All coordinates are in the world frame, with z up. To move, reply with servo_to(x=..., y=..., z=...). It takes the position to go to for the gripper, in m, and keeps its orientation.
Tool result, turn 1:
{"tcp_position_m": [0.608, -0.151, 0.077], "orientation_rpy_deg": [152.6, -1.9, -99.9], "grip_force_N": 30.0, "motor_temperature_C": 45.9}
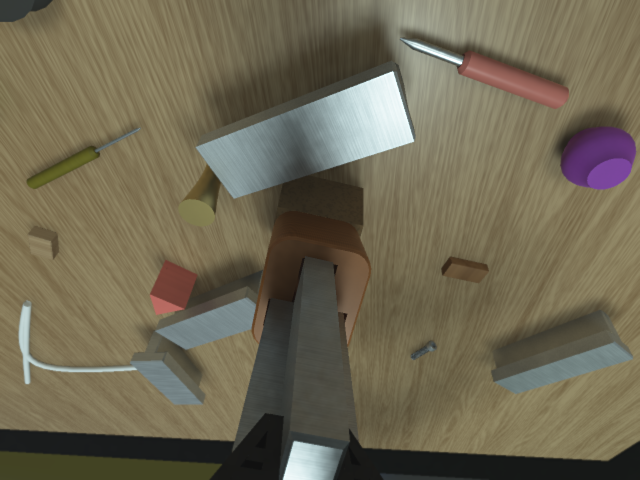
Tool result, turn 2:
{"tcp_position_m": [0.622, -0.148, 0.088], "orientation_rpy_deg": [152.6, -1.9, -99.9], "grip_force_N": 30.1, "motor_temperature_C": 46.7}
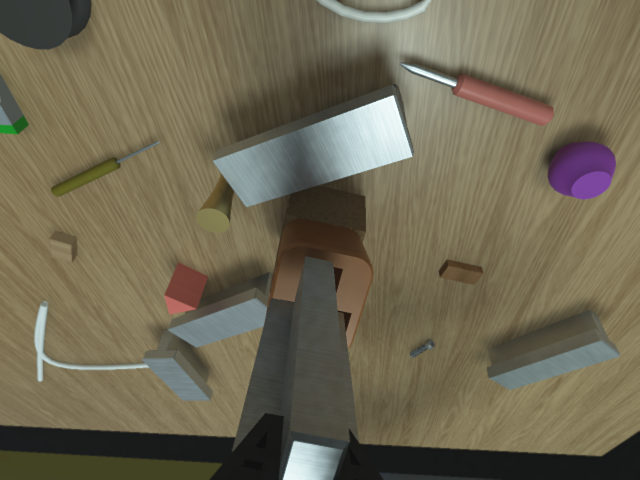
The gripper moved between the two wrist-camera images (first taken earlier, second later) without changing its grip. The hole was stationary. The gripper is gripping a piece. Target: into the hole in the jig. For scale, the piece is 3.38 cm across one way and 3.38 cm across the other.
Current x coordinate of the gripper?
0.622 m

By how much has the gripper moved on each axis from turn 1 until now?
[0.014, 0.003, 0.011]
